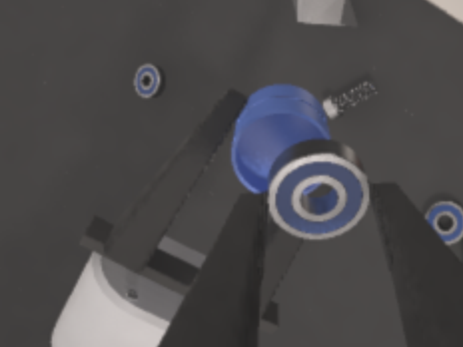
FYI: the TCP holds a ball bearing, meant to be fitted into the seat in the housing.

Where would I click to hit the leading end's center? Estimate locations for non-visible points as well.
[316, 182]
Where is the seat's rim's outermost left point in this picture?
[235, 159]
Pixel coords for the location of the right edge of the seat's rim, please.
[328, 153]
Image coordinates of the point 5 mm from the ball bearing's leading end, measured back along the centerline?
[318, 191]
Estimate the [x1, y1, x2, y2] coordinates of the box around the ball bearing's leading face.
[267, 138, 365, 221]
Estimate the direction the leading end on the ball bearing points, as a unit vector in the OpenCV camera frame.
[-0.01, -0.35, 0.94]
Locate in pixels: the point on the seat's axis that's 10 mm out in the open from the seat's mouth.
[282, 172]
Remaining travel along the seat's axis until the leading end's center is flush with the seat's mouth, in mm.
13.3 mm
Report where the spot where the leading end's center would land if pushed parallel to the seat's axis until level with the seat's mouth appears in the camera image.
[314, 160]
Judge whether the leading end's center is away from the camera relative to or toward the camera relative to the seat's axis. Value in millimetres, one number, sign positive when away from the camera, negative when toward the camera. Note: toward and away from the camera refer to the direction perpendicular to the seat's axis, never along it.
2.2
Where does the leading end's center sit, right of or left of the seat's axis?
Right
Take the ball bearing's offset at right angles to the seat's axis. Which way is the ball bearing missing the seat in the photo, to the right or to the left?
It's missing it to the right.
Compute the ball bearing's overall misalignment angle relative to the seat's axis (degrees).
2.1
